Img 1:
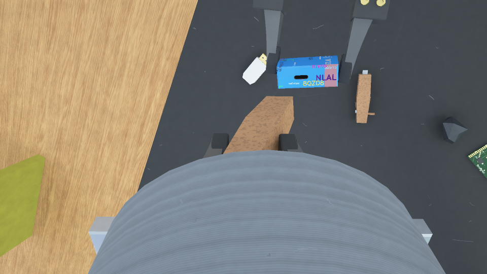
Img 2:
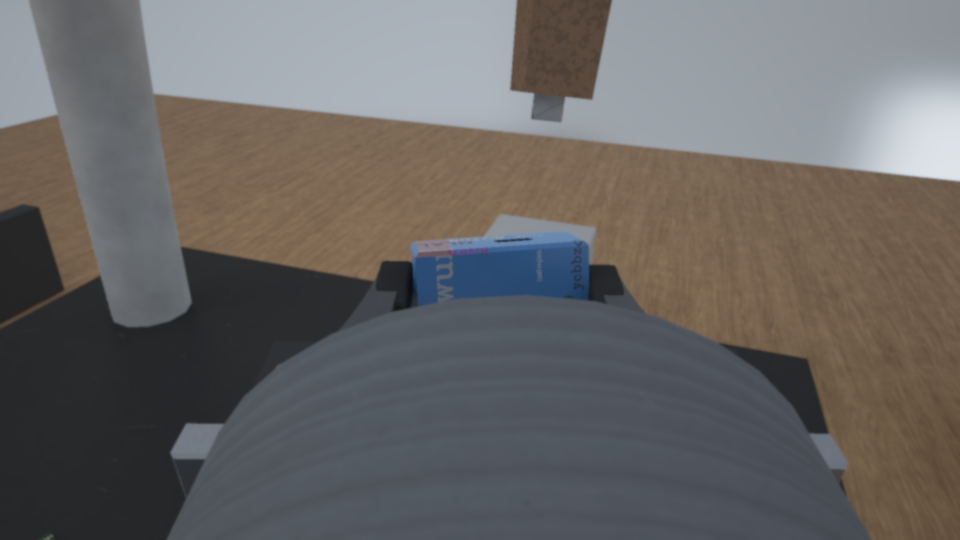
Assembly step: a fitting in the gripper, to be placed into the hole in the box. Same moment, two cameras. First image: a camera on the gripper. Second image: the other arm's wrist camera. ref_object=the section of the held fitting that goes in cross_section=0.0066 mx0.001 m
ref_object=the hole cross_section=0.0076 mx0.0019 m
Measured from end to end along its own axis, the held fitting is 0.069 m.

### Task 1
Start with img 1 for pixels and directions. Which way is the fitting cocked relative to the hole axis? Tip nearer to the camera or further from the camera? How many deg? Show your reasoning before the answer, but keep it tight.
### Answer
Tip at (282, 104)
30 mm back along its center line: (267, 128)
If it were straight, that would be at (276, 133)
The difference has a component of 2.9 px nearer to the camera
At about 1.88 px/mm, that's 2.9 / 1.88 = 1.5 mm
Its tail end leans asin(1.5 / 30) = 3° that way, so its tip points further from the camera
=> 3° further
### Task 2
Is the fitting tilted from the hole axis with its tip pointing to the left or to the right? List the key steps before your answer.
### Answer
Tip at (282, 104)
30 mm back along its center line: (267, 128)
If it were straight, that would be at (276, 133)
The difference has a component of 9.6 px to the left
At about 2.21 px/mm, that's 9.6 / 2.21 = 4.3 mm
Its tail end leans asin(4.3 / 30) = 8° that way, so its tip points to the right
=> Right
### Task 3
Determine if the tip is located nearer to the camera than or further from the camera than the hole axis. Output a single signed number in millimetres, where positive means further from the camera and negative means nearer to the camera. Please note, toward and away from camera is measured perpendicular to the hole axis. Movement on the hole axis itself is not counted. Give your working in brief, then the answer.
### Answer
Img 1: tip at (282, 104), hole at (301, 77)
Img 2: tip at (546, 120), hole at (513, 240)
Let g be the gap along the axis, d the offset away from img 1's camera, and s the offset to the right in img 1
s ≈ -7.5 mm
In img 1 it looks 14.9 mm out along the axis: 0.36 g + 0.93 d + 0.05 s = 14.9
In img 2 it looks 24.5 mm out along the axis: 0.98 g + 0.19 d = 24.5
Solving: g = 23.6 mm, d = 7.3 mm
=> 7.3
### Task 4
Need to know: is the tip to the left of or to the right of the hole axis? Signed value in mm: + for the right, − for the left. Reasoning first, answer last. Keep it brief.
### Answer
Tip at (282, 104), hole at (301, 77)
Gap along the axis ≈ 23.6 mm
Pushed straight in, it lands at (286, 86)
Its miss has a component of 12.8 px to the left
Scale that way ≈ 1.72 px/mm
Offset = 12.8 / 1.72 = 7.4 mm
=> -7.4
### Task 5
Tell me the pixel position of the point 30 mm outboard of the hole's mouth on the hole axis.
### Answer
(298, 99)
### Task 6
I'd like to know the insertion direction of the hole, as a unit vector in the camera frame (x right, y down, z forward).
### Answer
[0.20, -0.52, 0.83]
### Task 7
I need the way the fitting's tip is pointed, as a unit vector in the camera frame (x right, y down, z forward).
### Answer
[0.33, -0.45, 0.83]
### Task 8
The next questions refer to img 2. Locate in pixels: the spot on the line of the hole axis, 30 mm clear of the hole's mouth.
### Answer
(509, 88)
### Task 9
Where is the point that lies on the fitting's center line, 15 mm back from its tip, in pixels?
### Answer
(556, 44)
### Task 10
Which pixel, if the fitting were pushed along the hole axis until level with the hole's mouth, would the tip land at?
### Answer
(547, 232)
